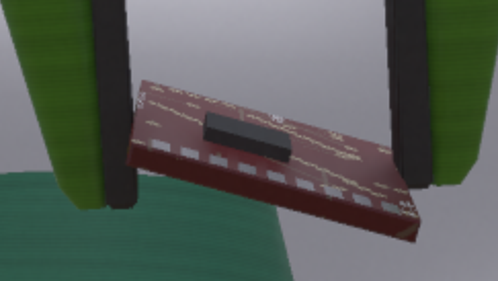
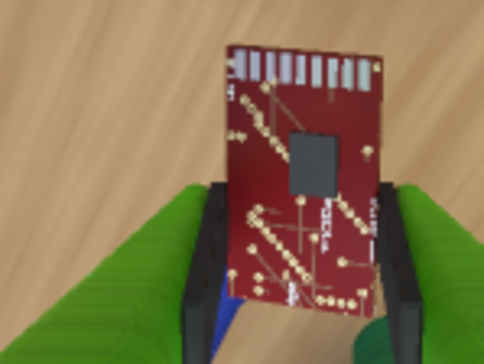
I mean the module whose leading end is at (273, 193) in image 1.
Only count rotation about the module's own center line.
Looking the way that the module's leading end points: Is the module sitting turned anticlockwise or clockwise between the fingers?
anticlockwise
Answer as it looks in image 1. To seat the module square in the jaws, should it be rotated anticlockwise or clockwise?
anticlockwise
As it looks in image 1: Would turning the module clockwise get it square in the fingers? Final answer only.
no
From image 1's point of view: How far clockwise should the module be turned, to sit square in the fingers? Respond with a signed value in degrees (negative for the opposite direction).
-19
